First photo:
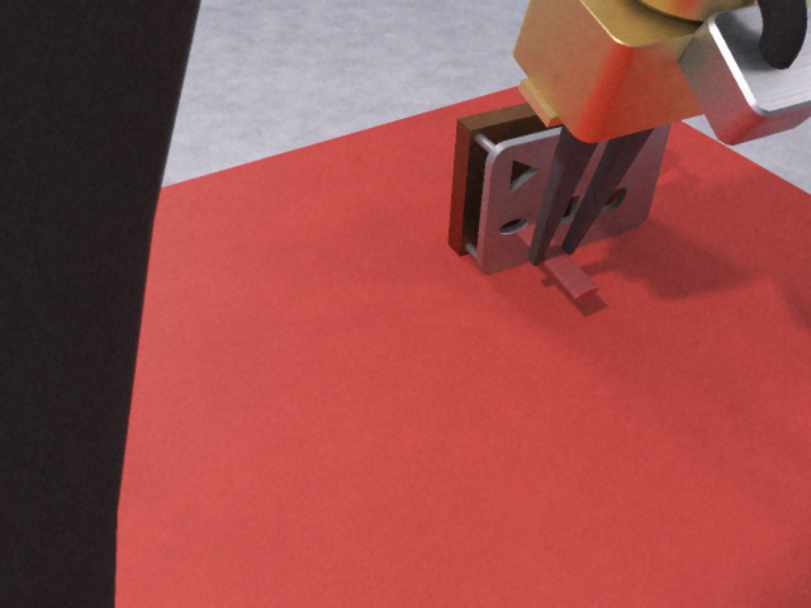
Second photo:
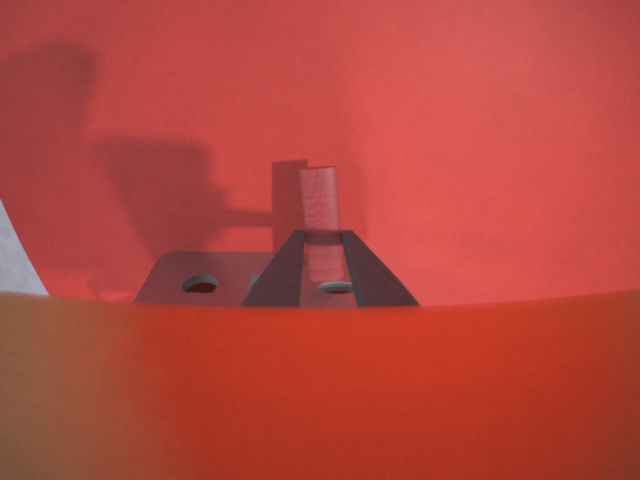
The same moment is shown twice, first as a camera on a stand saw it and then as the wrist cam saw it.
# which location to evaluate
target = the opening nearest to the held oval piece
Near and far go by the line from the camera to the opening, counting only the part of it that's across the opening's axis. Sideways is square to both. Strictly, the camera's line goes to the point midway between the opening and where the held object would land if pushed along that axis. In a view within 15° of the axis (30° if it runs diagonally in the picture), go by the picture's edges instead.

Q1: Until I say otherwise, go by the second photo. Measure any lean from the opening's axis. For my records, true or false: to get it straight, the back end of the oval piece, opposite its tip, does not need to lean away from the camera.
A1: True

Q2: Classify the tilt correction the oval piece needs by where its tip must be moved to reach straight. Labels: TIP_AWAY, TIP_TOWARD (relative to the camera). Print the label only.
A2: TIP_AWAY

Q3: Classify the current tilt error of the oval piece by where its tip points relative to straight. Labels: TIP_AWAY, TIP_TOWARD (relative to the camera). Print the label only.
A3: TIP_TOWARD

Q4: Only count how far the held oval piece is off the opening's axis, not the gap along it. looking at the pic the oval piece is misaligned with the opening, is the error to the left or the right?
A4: to the left

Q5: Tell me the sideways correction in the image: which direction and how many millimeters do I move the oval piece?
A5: Right, 6 mm

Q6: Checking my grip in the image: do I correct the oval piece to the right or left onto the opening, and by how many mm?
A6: Right, 6 mm

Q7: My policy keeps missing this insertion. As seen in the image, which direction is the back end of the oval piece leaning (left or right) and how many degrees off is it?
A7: Left, 6 degrees

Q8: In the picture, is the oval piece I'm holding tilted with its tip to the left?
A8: No

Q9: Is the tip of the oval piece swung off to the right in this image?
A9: Yes.
